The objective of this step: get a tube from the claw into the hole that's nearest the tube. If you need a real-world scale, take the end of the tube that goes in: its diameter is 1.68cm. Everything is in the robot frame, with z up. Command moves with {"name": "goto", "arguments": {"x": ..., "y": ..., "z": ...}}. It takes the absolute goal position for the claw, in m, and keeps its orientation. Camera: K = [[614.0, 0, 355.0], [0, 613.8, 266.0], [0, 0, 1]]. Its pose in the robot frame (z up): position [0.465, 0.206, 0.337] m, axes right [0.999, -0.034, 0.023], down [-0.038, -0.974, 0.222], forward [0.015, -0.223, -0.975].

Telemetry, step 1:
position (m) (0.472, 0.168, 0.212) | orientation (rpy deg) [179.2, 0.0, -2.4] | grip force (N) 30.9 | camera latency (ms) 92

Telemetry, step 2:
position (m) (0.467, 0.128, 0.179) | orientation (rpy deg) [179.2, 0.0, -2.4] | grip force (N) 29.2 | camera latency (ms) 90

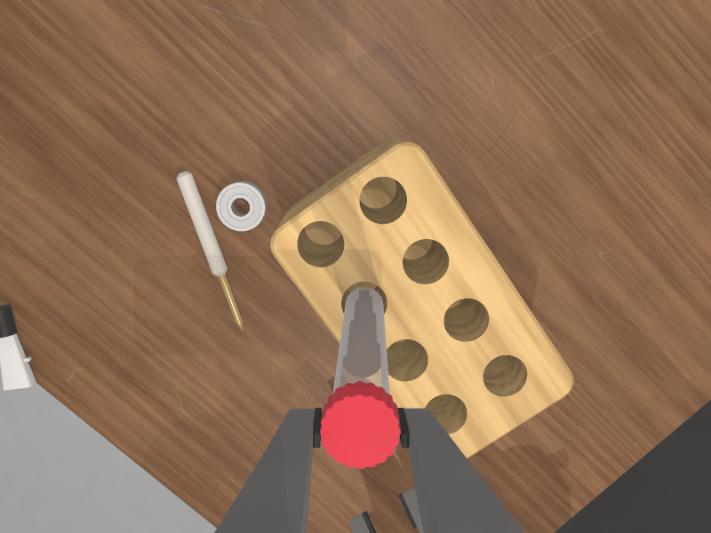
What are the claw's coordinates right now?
(0.467, 0.128, 0.179)
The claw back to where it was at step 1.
{"name": "goto", "arguments": {"x": 0.472, "y": 0.168, "z": 0.212}}
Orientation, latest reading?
[179.2, 0.0, -2.4]
